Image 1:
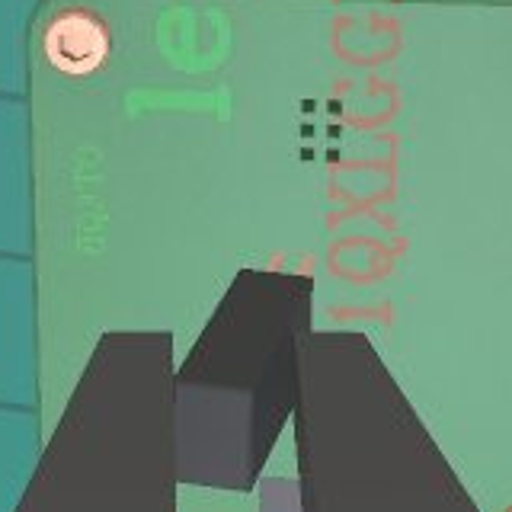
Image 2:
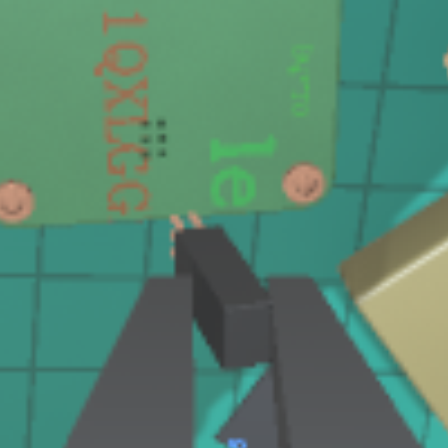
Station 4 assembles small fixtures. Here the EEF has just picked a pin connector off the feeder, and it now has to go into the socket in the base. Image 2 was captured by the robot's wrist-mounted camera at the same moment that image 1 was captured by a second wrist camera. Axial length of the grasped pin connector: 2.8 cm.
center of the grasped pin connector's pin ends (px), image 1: (294, 285)
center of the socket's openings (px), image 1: (320, 130)
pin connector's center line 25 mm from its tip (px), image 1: (221, 418)
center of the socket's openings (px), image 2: (153, 139)
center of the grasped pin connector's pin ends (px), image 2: (182, 232)
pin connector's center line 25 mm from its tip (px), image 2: (240, 323)
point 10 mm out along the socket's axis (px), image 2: (161, 165)
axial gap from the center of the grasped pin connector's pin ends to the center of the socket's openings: 34.1 mm
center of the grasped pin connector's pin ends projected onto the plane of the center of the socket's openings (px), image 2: (153, 136)
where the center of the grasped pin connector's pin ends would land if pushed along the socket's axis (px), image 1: (321, 136)
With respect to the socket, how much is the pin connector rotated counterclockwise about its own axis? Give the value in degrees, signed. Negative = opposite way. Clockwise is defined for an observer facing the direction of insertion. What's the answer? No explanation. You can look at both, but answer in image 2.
-0.6
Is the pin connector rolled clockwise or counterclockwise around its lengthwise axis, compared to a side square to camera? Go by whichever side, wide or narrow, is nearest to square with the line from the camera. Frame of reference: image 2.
clockwise
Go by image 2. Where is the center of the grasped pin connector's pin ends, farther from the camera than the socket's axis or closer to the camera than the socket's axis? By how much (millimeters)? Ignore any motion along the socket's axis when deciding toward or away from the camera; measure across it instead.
closer, 0.6 mm
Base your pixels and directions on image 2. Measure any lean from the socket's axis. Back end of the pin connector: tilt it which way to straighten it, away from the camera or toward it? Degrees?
Toward the camera, 2.9°
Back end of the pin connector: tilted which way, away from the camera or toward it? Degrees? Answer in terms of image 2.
Away from the camera, 2.9°
